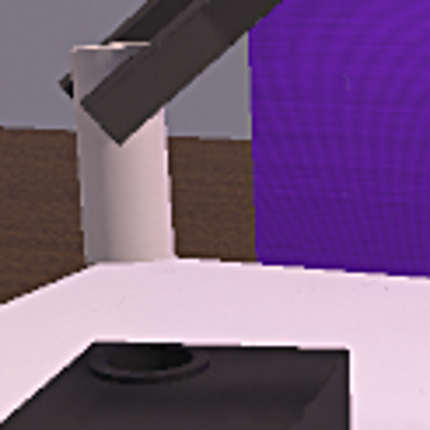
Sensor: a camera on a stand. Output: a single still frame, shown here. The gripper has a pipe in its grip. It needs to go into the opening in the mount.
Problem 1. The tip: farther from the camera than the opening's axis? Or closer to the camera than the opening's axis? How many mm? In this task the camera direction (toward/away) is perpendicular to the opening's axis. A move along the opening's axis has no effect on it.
Can't tell exactly from this view: probably between 7.0 mm closer and 6.0 mm farther. I'd look again from closer, or from another side.
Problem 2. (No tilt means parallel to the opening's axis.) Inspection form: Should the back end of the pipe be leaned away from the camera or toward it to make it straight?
The back end should be leaned 9° toward the camera.
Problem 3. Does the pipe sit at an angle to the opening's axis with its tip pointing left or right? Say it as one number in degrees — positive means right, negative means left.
1
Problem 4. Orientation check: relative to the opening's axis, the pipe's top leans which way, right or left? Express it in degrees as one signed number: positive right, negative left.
-1
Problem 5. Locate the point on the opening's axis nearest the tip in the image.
(144, 259)
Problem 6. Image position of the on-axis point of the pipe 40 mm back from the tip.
(117, 86)
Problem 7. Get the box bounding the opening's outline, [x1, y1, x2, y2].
[105, 346, 193, 372]
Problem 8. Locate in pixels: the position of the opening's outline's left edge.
(105, 361)
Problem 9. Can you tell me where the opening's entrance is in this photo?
(149, 359)
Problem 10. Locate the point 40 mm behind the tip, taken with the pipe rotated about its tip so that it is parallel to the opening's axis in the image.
(121, 88)
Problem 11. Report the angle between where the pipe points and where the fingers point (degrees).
52°
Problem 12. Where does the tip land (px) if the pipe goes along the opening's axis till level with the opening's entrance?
(134, 359)
